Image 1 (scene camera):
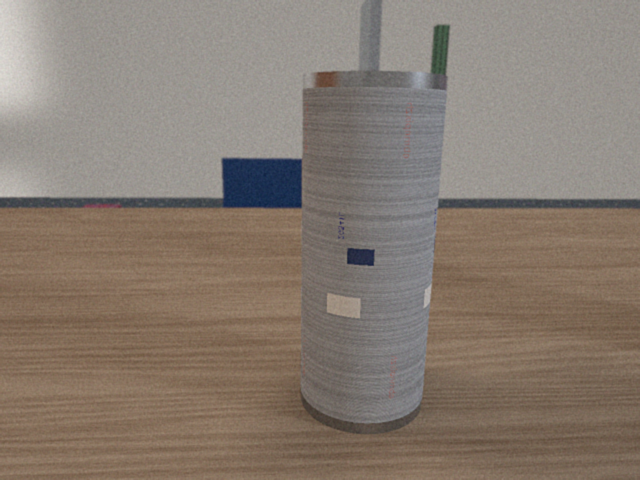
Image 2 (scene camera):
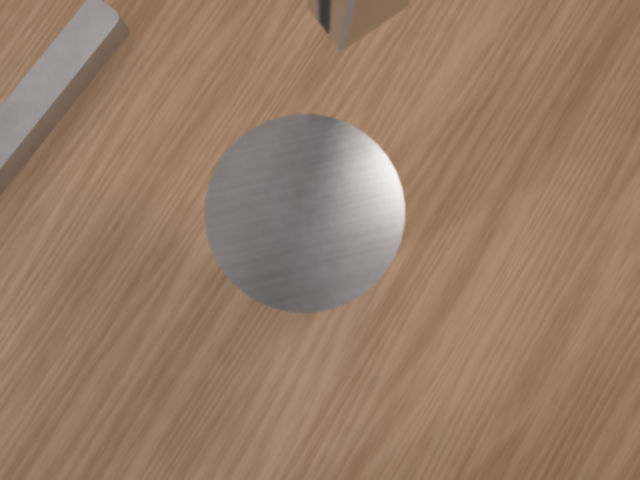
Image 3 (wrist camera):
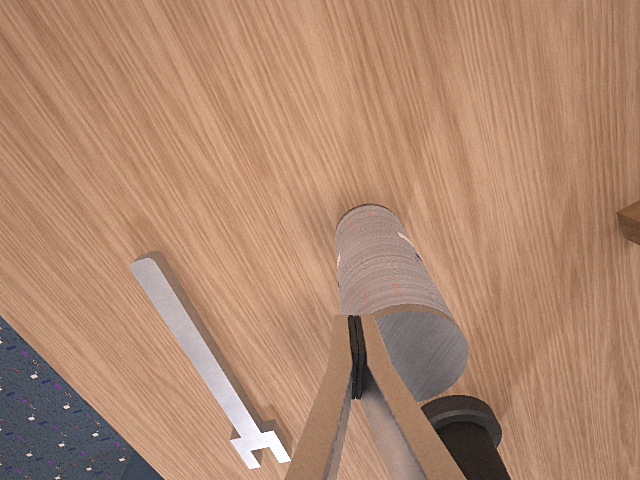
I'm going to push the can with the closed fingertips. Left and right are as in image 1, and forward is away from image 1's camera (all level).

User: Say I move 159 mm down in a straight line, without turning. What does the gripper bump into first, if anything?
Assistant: The can
